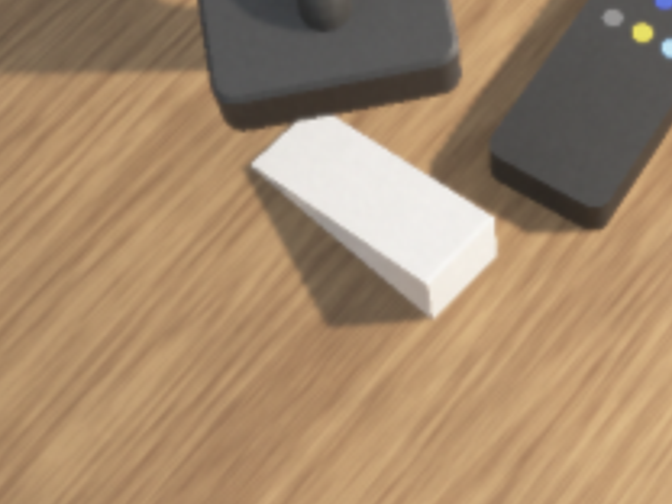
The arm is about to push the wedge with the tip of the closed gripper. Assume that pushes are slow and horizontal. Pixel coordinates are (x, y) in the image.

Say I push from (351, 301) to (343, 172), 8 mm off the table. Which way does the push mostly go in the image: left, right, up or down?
up

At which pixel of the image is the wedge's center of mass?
(395, 218)

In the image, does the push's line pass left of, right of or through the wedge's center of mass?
Left of it

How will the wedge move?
It slides, and turns clockwise by about 30° (seen from above).
